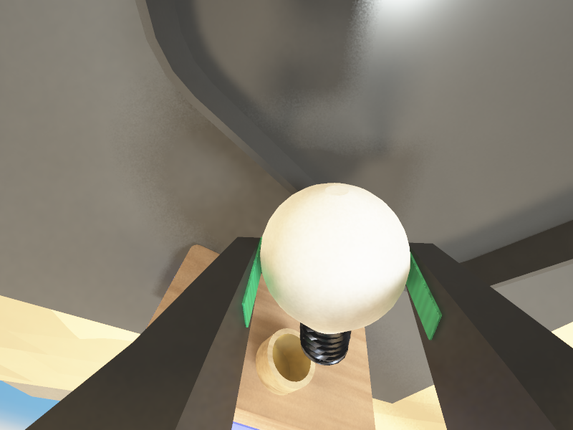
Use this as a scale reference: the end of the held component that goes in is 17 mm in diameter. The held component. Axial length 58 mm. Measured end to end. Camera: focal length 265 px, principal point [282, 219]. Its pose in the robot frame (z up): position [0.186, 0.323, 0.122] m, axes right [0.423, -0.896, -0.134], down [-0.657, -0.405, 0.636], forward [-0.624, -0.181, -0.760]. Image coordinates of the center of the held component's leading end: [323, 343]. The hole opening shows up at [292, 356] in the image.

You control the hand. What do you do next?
Swing the held component's tail end 27° down in the image and 20° away from the camera, pivoting on its leading end. Move the held component 1.7 mm up in the image and 1.6 mm away from the camera. Then slide it straight in.

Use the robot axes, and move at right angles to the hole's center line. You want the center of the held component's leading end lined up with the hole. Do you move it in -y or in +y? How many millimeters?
-y, 0.1 mm

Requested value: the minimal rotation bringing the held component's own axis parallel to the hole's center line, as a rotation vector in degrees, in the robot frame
[-1, -9, -32]

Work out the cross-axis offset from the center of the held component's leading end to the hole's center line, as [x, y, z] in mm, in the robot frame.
[0.0, -0.1, -2.3]

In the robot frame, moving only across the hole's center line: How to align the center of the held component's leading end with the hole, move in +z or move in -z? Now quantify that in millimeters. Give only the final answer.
-z, 2.3 mm

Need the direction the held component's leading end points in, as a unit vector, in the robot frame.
[-0.87, -0.47, 0.14]

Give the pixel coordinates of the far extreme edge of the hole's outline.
[307, 347]

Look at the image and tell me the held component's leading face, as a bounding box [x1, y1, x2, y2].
[301, 324, 346, 364]

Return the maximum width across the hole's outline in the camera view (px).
49 px

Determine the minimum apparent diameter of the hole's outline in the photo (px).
36 px

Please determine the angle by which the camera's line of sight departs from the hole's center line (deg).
36°

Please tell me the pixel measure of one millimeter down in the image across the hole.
2.7

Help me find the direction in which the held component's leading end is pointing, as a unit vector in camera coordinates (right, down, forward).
[0.03, 0.85, 0.52]

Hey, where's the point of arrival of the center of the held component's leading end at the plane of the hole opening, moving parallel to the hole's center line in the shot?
[291, 362]

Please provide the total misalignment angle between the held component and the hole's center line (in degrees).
33°
